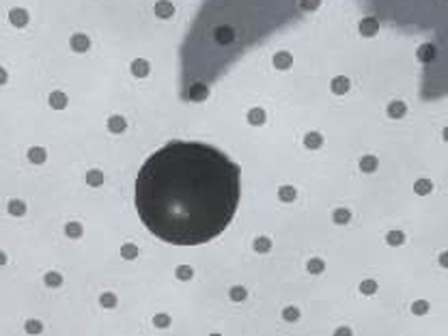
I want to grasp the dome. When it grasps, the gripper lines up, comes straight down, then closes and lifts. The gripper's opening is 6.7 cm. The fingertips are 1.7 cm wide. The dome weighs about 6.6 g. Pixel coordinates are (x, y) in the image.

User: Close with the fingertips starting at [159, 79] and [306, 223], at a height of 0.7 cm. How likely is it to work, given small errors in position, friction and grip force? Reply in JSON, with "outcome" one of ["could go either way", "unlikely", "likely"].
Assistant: {"outcome": "unlikely"}
